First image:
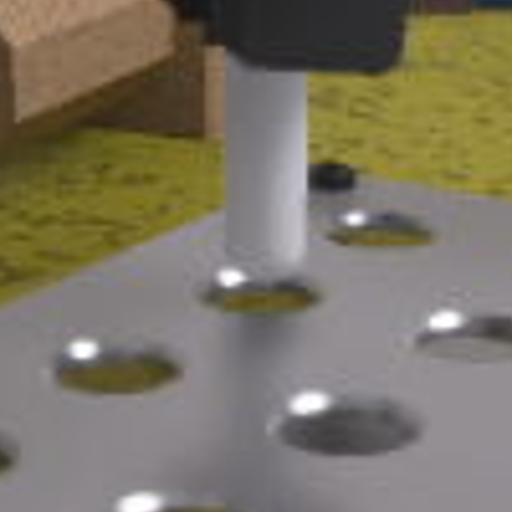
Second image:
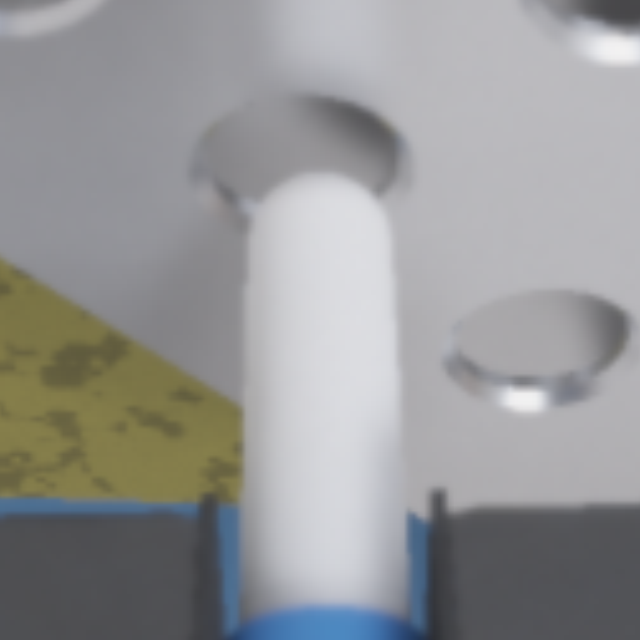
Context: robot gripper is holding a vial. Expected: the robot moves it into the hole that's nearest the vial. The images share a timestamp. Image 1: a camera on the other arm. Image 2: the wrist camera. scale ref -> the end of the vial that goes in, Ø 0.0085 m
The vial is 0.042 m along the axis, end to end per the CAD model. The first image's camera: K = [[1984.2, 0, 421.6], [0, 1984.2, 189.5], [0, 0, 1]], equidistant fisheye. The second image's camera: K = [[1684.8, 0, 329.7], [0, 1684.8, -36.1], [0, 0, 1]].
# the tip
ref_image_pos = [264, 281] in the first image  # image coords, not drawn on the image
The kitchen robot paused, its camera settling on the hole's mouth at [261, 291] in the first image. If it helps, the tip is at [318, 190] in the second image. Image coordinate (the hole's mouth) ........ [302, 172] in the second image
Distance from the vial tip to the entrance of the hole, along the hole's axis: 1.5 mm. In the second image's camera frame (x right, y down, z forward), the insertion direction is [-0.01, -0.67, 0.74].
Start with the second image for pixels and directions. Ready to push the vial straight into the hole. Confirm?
Yes. It's lined up and straight, so slide it straight in.
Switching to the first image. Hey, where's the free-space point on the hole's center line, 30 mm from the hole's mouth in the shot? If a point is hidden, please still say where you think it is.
[262, 9]
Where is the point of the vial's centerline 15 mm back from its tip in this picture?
[264, 141]
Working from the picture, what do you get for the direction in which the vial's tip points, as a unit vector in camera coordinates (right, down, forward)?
[-0.03, 0.96, 0.28]
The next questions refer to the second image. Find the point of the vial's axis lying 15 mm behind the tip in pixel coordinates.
[321, 400]
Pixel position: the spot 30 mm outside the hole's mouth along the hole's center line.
[303, 639]
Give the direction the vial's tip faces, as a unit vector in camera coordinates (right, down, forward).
[-0.02, -0.67, 0.74]
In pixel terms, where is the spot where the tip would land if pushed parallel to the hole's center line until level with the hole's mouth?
[318, 171]
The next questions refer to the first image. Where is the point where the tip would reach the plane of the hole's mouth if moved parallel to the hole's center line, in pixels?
[264, 294]
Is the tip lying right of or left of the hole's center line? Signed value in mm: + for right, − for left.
0.3
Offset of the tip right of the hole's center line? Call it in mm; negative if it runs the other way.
0.3
